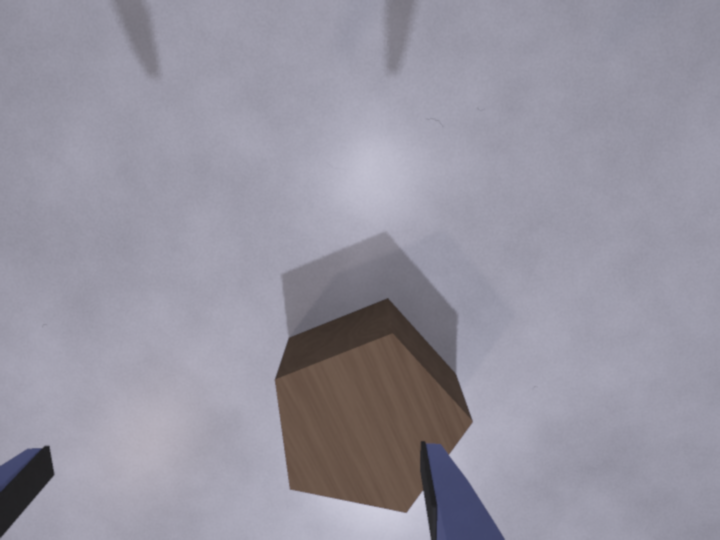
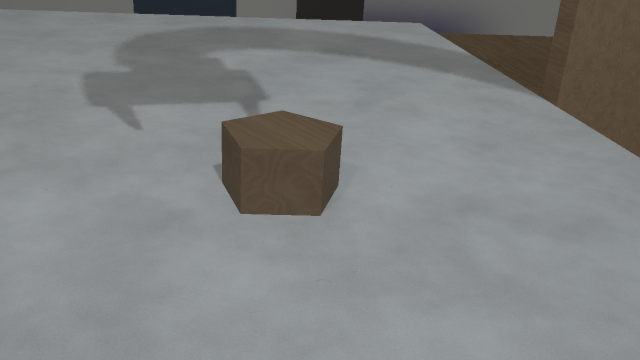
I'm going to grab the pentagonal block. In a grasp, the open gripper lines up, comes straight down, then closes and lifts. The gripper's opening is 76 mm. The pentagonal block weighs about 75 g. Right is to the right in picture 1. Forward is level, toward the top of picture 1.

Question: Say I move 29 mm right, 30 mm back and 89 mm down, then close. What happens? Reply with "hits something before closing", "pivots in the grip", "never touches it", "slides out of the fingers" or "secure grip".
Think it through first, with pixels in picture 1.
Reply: Open fingertips: (268, 391) and (475, 388)
Their height above the table: 25 mm
Way in: clear.
The fingers overlap it by 14 mm from their tips.
Width at the pads: 65 mm
Once gripped, the pads press on it about 20° from head-on.
Weight: about 75 g
Center of mass: (366, 403), 9 mm horizontally from the middle of where it's gripped
The pads can hold that.
Answer: secure grip

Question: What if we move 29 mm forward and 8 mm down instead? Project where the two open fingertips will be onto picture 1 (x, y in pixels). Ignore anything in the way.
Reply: (52, 314) and (420, 309)
